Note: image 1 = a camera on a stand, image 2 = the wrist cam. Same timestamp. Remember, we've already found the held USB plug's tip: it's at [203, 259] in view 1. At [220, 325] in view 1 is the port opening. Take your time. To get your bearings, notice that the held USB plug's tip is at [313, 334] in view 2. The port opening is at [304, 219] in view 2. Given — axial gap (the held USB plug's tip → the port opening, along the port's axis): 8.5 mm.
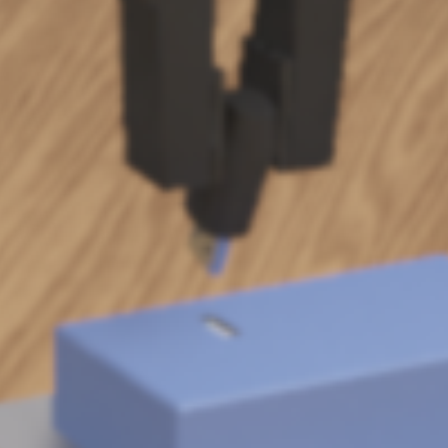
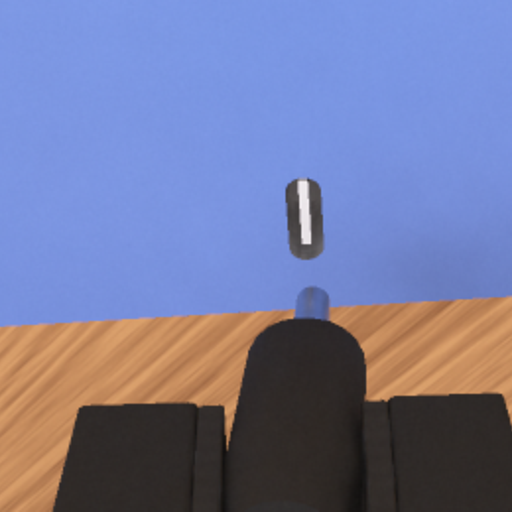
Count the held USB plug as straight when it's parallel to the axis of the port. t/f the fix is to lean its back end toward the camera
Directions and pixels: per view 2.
false
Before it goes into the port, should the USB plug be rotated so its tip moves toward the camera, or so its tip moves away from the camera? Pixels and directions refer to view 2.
It should be rotated so its tip moves toward the camera.
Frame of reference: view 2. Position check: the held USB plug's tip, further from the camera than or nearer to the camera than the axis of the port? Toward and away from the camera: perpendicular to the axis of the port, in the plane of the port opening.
further
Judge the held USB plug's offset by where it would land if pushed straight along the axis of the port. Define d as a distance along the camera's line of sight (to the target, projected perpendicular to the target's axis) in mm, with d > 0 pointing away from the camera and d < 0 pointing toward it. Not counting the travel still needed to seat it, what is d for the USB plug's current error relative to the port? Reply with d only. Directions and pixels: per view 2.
4.0
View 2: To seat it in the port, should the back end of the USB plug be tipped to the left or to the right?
right
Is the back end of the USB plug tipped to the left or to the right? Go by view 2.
left
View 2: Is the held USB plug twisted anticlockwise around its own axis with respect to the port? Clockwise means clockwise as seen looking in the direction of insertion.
no
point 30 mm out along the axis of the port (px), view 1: [223, 123]
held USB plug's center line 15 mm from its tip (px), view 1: [229, 173]
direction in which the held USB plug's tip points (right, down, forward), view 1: [-0.15, 0.87, 0.46]
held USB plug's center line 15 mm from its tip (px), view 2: [298, 445]
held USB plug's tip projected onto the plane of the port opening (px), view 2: [310, 257]
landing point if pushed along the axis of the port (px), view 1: [202, 316]
